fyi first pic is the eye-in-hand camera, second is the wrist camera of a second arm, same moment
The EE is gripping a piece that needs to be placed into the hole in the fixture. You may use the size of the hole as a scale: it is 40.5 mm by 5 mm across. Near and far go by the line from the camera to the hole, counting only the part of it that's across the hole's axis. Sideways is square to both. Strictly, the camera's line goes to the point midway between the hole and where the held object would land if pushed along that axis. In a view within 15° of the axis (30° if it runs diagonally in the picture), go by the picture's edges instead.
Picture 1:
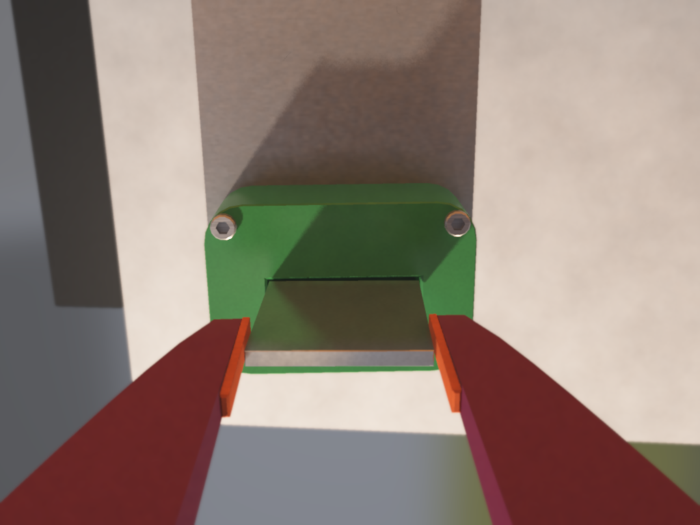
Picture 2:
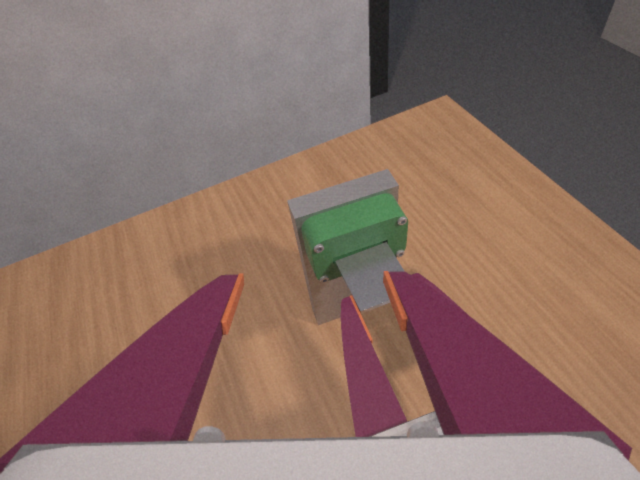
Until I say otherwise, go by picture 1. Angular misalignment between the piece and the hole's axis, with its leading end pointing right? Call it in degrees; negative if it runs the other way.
2.1

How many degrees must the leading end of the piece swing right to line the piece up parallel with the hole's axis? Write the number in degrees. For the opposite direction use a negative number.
-2.1
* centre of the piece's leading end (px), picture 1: (344, 287)
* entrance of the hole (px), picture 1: (344, 287)
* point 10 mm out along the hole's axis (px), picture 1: (344, 301)
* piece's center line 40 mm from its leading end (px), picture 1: (339, 351)
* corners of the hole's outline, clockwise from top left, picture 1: (266, 280), (420, 277), (420, 295), (267, 297)
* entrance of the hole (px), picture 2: (360, 251)
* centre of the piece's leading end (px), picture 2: (361, 252)
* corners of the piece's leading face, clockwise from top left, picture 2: (335, 260), (386, 241), (386, 245), (335, 263)
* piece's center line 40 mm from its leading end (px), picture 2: (386, 297)
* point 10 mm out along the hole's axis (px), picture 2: (366, 262)
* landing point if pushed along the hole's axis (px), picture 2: (360, 251)
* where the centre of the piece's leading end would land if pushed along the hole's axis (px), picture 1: (344, 285)
